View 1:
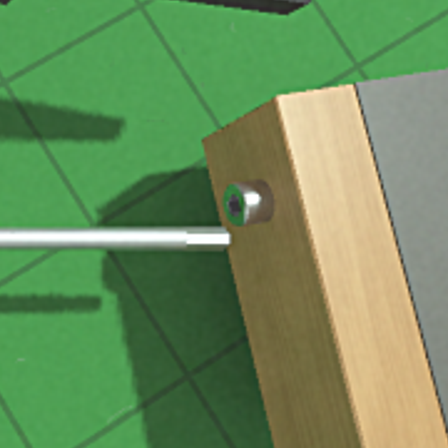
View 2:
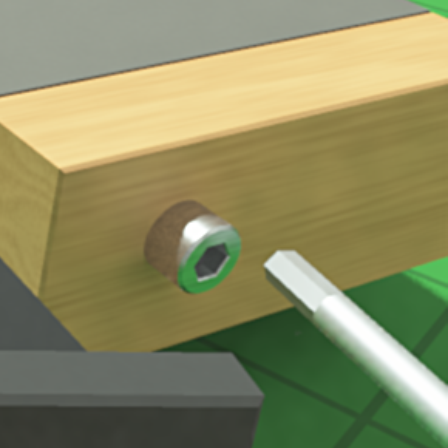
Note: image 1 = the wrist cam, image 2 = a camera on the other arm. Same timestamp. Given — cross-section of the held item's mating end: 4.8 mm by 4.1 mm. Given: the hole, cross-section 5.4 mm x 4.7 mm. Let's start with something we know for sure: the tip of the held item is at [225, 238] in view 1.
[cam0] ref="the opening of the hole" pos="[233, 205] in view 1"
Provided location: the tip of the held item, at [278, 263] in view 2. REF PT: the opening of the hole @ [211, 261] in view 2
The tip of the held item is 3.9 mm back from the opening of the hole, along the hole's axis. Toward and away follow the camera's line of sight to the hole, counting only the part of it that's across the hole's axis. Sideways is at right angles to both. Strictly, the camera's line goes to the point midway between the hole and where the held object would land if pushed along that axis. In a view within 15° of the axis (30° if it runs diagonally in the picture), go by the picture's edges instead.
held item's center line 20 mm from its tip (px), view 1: [138, 238]
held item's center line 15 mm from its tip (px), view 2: [359, 337]
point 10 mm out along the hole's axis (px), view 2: [271, 306]
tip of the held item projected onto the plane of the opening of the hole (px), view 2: [255, 247]
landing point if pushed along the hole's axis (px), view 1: [242, 236]
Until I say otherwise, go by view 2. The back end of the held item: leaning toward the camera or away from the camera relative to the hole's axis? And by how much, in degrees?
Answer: 7.5 degrees toward
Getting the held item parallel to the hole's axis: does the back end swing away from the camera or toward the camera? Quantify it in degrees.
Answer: 7.5 degrees away
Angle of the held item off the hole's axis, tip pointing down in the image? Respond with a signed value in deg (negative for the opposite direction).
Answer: -5.8
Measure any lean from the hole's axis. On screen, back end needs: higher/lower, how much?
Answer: Higher, 5.8°
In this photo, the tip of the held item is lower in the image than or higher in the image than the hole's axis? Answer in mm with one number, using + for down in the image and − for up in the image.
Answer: -5
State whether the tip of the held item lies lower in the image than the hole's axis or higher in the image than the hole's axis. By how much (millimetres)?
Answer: 5 mm higher
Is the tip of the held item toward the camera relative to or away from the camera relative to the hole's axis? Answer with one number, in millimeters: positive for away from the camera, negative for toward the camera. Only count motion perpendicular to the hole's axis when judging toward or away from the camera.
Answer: 5
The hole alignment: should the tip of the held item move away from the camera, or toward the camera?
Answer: toward
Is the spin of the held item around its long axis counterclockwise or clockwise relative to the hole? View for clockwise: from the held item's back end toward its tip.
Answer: clockwise
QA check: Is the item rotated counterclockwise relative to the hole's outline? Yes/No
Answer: No
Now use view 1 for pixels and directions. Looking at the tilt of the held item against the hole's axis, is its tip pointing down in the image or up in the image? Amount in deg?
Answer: 9.4 degrees down
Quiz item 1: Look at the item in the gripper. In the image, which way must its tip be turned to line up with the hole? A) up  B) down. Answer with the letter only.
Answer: A
